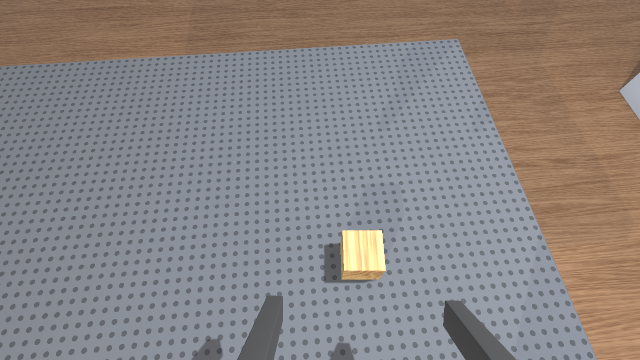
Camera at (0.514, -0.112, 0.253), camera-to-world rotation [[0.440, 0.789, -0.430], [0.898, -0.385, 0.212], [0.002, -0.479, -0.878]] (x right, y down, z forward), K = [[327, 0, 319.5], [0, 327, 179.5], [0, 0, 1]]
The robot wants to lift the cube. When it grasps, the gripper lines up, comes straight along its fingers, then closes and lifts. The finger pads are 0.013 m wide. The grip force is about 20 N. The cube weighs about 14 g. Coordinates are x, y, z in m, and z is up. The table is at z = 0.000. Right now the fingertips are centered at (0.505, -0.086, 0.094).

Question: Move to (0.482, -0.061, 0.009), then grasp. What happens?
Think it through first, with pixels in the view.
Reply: Open fingertips: (313, 276) and (413, 279)
Their height above the table: 0.009 m
Way in: clear.
The fingers overlap it by 0.008 m from their tips.
Width at the pads: 0.027 m
Once gripped, the pads press on it head-on.
Weight: about 14 g
Center of mass: (361, 255)
The pads can hold that.
Answer: It's held firmly, and lifts cleanly.

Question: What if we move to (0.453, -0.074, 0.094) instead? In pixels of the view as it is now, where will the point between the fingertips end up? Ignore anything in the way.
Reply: (333, 205)

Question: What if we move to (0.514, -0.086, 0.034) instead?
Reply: (358, 337)

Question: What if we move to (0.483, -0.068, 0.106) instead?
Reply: (377, 242)
